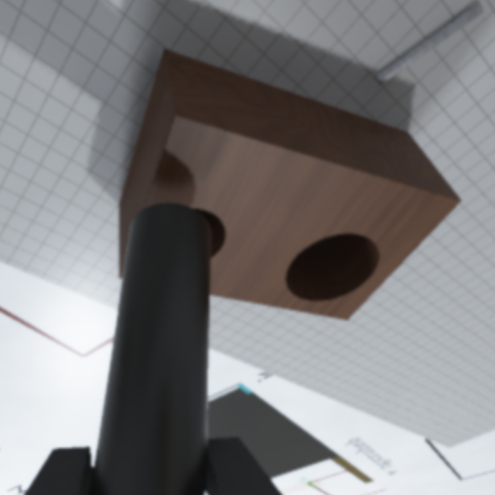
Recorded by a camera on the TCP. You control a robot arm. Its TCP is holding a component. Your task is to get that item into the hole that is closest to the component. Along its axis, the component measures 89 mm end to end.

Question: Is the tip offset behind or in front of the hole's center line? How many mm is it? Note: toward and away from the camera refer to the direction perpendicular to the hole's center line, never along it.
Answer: 13.1 mm in front

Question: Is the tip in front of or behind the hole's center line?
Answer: in front

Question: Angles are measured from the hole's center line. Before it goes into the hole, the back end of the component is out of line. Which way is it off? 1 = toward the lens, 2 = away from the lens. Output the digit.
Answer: 2

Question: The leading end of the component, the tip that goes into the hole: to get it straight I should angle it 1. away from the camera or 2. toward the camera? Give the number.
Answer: 1

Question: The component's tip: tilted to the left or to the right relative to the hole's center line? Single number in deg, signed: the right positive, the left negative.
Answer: 9

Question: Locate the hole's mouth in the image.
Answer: [189, 238]

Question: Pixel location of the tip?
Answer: [170, 234]

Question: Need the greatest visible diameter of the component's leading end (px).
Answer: 82

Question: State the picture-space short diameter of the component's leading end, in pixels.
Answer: 59

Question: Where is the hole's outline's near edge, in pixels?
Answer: [186, 208]

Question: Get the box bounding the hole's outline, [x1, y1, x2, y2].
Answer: [153, 208, 226, 265]

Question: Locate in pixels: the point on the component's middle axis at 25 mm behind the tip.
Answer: [164, 306]

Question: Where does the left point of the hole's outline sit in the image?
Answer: [153, 244]

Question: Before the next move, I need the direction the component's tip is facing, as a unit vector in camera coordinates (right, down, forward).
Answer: [0.07, -0.84, 0.53]

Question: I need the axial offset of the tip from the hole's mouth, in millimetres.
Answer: 12.6

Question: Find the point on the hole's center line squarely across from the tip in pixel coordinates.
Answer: [194, 265]

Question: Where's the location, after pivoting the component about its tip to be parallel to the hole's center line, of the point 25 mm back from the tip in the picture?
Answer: [178, 299]

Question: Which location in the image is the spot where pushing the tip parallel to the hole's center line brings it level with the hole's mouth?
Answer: [167, 207]
